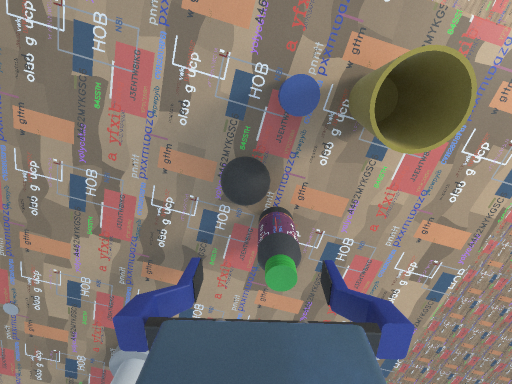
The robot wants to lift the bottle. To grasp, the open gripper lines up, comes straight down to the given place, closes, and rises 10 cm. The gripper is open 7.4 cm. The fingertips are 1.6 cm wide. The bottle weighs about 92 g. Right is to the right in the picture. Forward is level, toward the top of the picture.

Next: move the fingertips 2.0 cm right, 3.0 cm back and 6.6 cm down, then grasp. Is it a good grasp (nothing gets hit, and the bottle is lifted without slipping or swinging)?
No.
